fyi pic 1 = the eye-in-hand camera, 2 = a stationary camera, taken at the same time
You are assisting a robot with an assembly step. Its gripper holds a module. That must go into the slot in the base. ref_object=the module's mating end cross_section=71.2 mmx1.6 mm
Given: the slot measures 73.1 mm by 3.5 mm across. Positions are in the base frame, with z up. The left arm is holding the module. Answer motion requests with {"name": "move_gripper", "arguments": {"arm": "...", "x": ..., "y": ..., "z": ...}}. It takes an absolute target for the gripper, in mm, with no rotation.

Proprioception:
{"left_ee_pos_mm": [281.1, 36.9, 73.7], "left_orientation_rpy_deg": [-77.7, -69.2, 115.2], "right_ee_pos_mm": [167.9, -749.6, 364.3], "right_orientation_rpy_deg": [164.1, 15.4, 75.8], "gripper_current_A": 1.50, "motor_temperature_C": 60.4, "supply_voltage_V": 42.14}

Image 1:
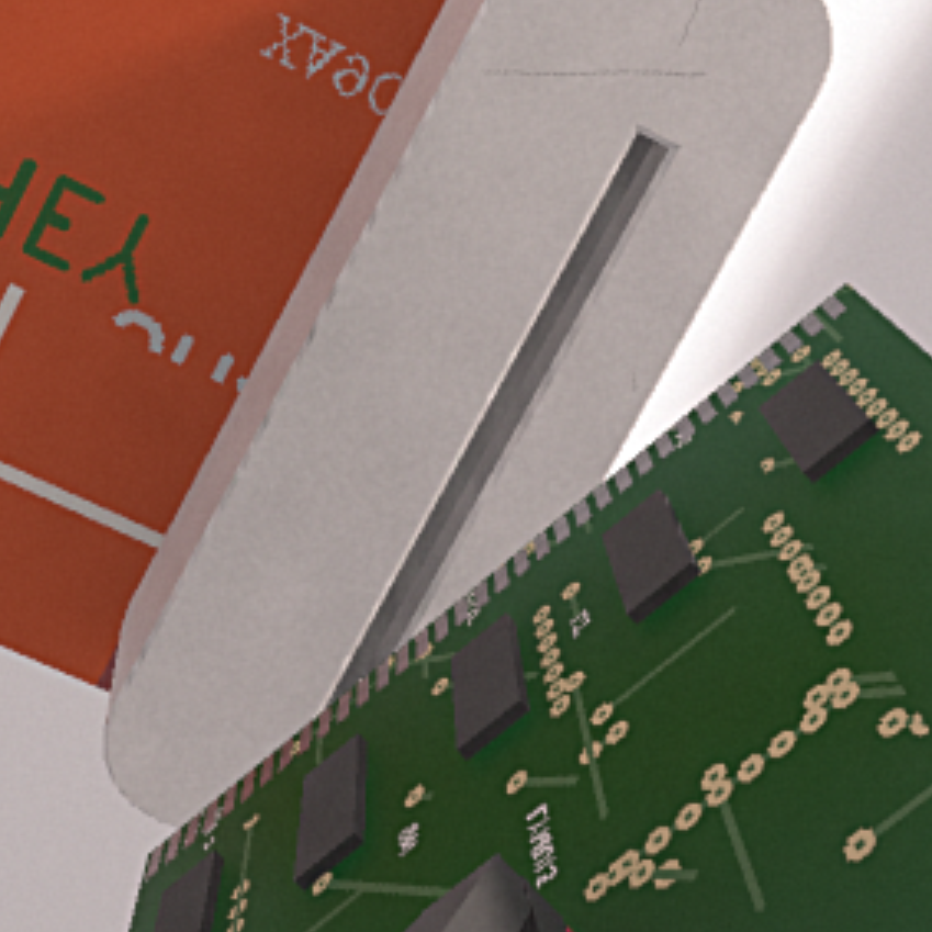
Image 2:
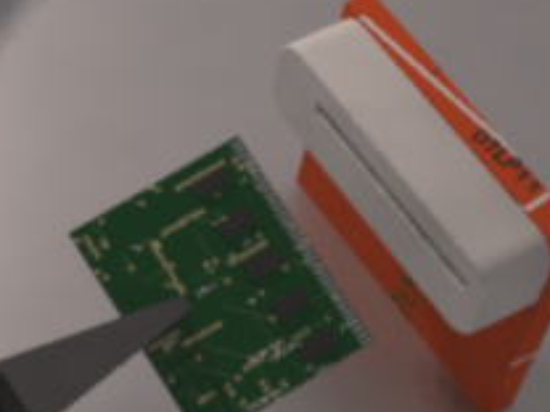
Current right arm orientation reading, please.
[164.1, 15.4, 75.8]
